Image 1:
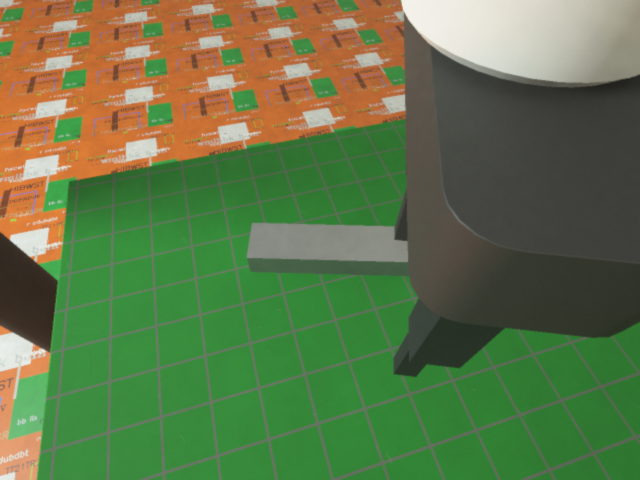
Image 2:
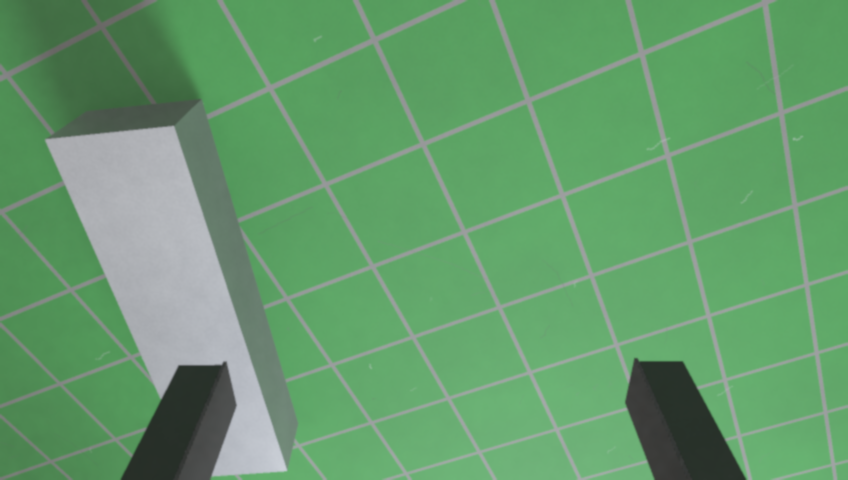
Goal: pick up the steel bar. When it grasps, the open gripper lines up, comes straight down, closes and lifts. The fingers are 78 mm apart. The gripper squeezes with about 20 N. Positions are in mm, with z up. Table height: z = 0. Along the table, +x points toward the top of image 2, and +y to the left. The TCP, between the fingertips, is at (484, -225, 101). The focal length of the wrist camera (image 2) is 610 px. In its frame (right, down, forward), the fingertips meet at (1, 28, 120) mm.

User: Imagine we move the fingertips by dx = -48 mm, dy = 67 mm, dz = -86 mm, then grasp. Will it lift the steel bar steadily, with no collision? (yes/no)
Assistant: yes

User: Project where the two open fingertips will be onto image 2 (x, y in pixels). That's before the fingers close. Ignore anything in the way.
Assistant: (131, 312) and (348, 310)
